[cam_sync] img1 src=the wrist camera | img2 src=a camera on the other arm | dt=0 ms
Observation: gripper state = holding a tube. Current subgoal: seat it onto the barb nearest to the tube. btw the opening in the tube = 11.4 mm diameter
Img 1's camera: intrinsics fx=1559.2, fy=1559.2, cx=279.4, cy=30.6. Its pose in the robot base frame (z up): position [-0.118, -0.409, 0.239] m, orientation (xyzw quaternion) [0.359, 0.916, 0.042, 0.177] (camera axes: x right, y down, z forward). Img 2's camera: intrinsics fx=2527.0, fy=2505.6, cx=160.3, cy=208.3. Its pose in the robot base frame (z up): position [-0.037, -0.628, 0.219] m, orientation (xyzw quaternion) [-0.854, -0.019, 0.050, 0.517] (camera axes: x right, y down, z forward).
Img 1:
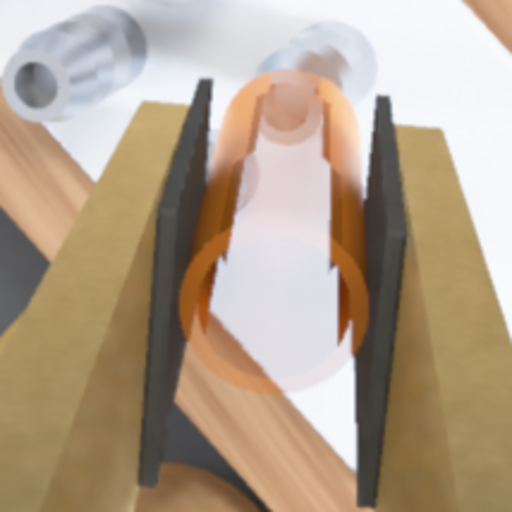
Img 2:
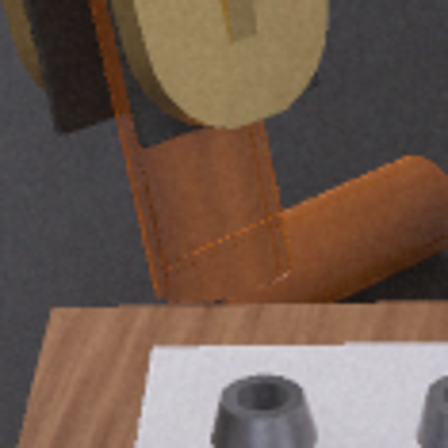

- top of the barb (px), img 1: [284, 107]
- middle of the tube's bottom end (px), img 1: [290, 136]
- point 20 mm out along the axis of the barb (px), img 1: [223, 158]
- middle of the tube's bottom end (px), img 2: [224, 279]
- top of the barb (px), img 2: [262, 396]
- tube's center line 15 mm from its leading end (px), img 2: [193, 138]
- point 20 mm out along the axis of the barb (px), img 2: [252, 223]
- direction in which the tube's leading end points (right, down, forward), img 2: [0.21, 0.95, 0.25]
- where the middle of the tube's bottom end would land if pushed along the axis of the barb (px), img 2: [230, 382]
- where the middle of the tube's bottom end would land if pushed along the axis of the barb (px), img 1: [322, 106]
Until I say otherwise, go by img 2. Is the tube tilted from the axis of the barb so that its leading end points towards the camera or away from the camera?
towards
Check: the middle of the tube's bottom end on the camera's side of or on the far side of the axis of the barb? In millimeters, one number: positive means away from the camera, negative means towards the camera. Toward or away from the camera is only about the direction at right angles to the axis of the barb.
3.0
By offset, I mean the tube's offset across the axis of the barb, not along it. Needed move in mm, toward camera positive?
3.0 mm
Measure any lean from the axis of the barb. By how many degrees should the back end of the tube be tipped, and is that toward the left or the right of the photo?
8.3°, toward the right.
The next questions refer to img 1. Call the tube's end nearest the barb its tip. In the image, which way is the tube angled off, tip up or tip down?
Tip up
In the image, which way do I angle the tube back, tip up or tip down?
Tip down
